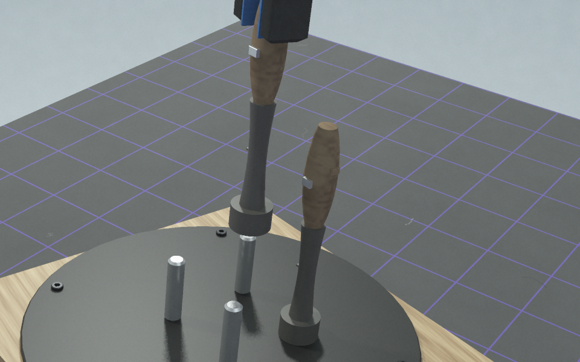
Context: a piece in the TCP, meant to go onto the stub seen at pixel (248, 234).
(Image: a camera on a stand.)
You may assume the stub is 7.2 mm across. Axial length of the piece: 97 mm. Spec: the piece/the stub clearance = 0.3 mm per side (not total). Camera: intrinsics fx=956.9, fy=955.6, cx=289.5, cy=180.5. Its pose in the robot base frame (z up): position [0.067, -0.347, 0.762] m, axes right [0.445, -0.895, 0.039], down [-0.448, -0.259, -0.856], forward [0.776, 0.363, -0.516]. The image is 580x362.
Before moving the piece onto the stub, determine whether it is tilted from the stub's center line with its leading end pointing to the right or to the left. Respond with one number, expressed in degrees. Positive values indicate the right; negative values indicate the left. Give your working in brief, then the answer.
Leading end at (249, 225)
50 mm back along its center line: (262, 111)
If it were straight, that would be at (262, 111)
The difference has a component of 0.0 px to the left
At about 2.67 px/mm, that's 0.0 / 2.67 = 0.0 mm
Its tail end leans asin(0.0 / 50) = 0° that way
Answer: 0
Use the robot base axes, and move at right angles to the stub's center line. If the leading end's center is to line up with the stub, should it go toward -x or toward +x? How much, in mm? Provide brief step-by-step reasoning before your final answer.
Move to the right ≈ -0.2 mm, along [0.42, -0.90, -0.07]
Move further from the camera ≈ 28.8 mm, along [0.90, 0.43, -0.07]
x: -0.2 × 0.42 + 28.8 × 0.9 = 25.8 mm
Answer: 25.8 mm +x
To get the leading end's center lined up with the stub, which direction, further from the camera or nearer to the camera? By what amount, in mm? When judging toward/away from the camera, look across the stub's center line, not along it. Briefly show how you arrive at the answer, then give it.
Leading end at (249, 225), stub at (248, 234)
Gap along the axis ≈ 21.3 mm
Pushed straight on, it lands at (244, 270)
Its miss has a component of 35.9 px nearer to the camera
Scale that way ≈ 1.25 px/mm
Offset = 35.9 / 1.25 = 28.7 mm
Answer: 28.7 mm further
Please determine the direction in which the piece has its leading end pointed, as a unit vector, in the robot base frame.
[-0.09, 0.04, -1.00]
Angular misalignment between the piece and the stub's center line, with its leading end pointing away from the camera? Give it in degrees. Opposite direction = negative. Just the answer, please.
0
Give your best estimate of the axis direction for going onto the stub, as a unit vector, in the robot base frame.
[-0.09, 0.04, -1.00]
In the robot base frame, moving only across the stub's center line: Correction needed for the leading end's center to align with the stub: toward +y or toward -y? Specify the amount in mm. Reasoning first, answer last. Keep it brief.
Move to the right ≈ -0.2 mm, along [0.42, -0.90, -0.07]
Move further from the camera ≈ 28.8 mm, along [0.90, 0.43, -0.07]
y: -0.2 × -0.9 + 28.8 × 0.43 = 12.6 mm
Answer: 12.6 mm +y
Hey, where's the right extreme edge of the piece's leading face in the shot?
(270, 228)
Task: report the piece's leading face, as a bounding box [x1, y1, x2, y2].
[228, 215, 270, 236]
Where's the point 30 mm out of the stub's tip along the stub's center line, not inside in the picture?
(254, 173)
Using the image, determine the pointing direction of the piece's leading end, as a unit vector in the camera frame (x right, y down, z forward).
[-0.11, 0.88, 0.46]
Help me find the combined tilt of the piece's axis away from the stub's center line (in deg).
0
